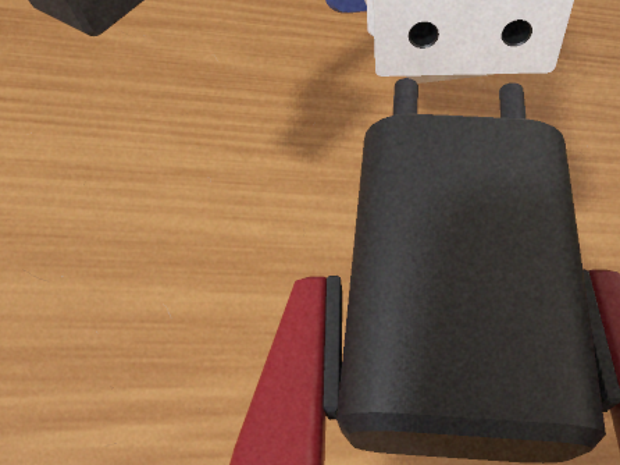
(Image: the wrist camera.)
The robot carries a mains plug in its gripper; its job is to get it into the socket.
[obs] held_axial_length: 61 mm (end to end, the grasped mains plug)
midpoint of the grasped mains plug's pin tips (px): (458, 86)
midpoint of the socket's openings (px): (470, 34)
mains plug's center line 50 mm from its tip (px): (462, 362)

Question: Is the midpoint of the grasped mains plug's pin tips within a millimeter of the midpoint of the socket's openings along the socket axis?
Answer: no
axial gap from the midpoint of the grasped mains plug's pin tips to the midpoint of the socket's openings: 17 mm
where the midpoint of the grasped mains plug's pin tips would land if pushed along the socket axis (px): (448, 34)

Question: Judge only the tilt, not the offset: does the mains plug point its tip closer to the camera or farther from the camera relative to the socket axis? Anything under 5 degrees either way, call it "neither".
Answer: closer

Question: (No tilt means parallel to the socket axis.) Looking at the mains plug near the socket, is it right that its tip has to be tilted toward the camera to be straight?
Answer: No

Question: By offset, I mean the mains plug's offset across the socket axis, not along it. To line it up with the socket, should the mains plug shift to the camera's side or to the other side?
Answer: the other side

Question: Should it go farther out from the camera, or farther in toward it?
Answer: Farther out from the camera, 1 mm.

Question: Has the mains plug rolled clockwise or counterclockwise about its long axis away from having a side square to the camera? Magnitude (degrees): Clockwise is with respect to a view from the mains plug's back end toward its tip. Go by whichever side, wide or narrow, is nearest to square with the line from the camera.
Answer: clockwise, 7 degrees

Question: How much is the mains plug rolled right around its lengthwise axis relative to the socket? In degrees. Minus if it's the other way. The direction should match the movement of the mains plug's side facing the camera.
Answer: 0

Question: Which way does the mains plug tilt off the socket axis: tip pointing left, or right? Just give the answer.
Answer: right

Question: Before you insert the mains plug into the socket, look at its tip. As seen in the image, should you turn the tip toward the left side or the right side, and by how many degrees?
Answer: The left side, 8 degrees

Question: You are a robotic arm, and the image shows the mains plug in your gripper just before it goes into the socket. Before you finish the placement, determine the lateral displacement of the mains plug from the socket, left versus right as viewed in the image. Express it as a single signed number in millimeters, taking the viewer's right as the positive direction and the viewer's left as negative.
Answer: -4 mm

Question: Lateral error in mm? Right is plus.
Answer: -4 mm
